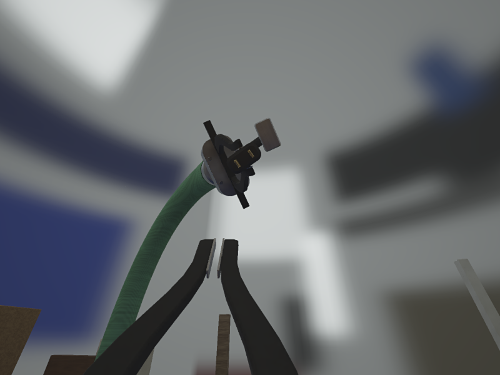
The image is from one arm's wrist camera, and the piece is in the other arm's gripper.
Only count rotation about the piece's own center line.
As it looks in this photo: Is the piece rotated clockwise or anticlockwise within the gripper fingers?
anticlockwise
